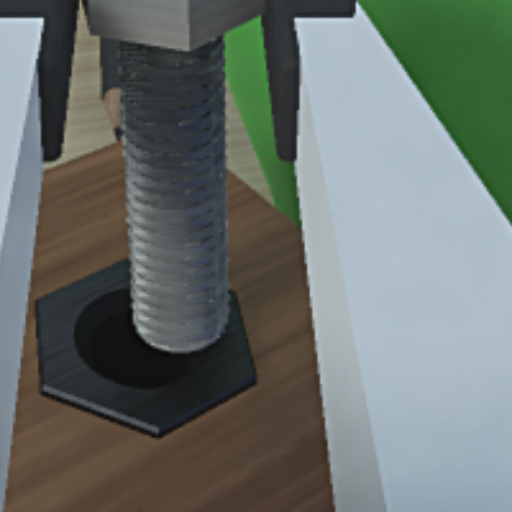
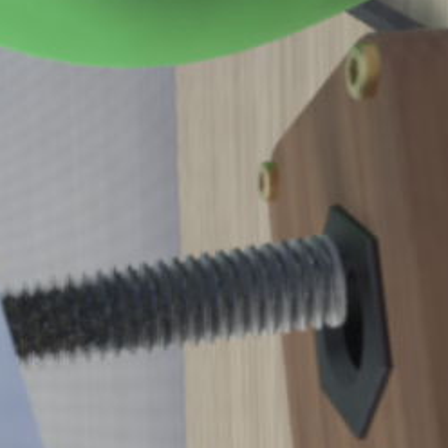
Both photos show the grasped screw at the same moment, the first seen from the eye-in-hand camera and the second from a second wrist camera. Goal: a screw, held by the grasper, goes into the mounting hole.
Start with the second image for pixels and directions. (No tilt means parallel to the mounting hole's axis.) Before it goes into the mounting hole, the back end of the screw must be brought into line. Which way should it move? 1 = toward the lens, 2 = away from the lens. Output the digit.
1
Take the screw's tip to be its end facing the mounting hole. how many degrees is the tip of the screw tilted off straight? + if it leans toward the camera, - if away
+2°
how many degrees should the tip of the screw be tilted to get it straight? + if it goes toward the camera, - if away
-2°
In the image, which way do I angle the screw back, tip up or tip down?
Tip down
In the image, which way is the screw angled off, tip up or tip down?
Tip up
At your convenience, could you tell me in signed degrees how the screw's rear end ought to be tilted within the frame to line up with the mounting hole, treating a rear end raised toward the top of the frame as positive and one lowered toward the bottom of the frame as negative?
+6°
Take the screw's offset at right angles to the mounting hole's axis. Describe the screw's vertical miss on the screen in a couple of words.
Too far up
